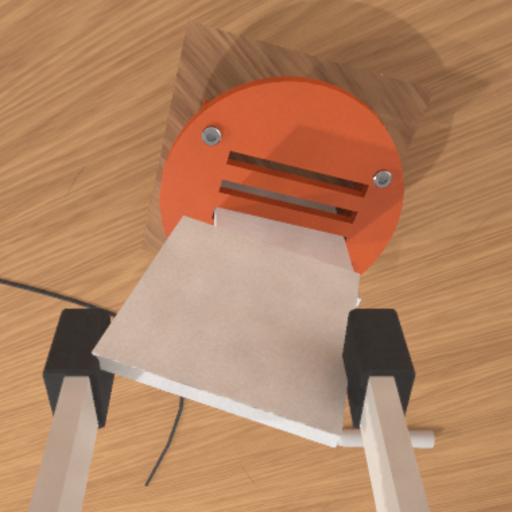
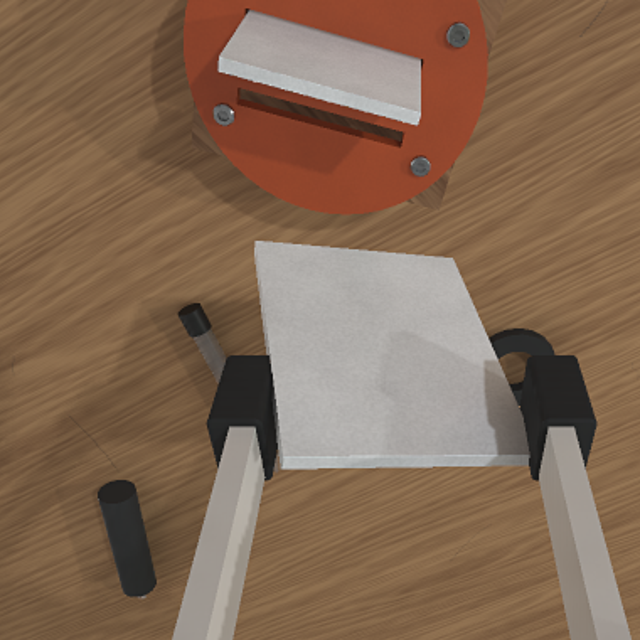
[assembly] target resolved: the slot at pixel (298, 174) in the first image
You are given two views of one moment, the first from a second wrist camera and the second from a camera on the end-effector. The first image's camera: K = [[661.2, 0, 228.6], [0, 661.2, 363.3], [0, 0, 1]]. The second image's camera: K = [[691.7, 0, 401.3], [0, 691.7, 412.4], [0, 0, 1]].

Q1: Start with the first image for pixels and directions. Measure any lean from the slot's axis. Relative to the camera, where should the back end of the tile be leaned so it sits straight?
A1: Away from the camera
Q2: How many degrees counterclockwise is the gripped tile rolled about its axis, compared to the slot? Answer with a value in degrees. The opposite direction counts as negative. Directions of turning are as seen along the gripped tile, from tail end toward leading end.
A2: 1.0
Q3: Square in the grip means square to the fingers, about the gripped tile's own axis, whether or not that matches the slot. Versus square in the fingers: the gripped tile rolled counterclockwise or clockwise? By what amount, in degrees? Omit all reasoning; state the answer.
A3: clockwise, 14.1°
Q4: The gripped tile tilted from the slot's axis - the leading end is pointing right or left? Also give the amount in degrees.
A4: right, 11.7°
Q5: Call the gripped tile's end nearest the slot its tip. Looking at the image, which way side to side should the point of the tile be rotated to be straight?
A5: Left
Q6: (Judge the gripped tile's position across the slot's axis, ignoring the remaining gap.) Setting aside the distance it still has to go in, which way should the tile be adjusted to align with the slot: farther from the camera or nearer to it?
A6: Farther
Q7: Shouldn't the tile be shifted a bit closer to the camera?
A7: No
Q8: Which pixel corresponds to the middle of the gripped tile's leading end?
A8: [269, 249]
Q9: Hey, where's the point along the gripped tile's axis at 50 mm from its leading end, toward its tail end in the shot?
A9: [232, 351]
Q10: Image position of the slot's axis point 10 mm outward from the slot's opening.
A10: [301, 187]
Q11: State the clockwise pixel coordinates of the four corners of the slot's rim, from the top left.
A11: [229, 150], [369, 185], [363, 197], [226, 164]
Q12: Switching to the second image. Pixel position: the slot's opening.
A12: [321, 118]
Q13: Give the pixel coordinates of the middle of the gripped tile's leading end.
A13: [357, 255]
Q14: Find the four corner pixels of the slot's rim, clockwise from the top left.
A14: [237, 87], [404, 132], [400, 148], [236, 104]
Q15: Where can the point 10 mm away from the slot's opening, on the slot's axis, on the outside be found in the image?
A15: [318, 131]
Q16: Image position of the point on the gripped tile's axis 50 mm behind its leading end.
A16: [398, 397]
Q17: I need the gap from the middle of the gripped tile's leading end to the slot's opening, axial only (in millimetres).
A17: 66.4 mm
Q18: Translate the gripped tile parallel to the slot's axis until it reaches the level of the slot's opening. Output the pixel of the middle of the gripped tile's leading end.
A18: [370, 146]
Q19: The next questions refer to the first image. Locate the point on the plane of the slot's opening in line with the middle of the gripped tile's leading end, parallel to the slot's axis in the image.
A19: [258, 151]
